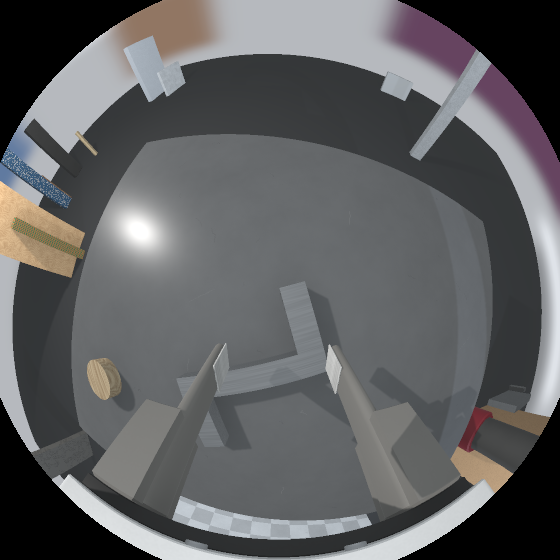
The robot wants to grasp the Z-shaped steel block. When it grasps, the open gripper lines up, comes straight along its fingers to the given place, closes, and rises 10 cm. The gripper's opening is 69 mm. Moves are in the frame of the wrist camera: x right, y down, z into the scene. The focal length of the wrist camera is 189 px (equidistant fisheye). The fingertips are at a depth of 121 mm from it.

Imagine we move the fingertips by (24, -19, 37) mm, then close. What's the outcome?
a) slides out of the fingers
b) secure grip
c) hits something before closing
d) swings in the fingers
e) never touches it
a

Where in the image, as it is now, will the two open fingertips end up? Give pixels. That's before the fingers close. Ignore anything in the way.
(266, 319) and (344, 318)

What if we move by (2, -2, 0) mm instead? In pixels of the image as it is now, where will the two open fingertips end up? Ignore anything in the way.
(230, 353) and (329, 354)

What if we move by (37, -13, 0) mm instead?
(281, 340) and (375, 336)
